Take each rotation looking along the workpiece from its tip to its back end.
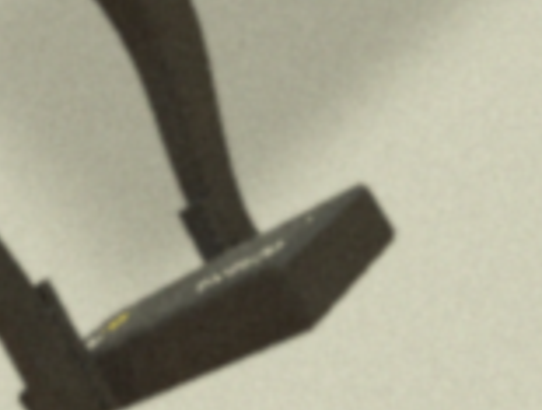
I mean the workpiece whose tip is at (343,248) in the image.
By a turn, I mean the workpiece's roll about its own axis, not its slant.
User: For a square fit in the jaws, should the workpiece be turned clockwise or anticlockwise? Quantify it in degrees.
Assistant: 7° clockwise
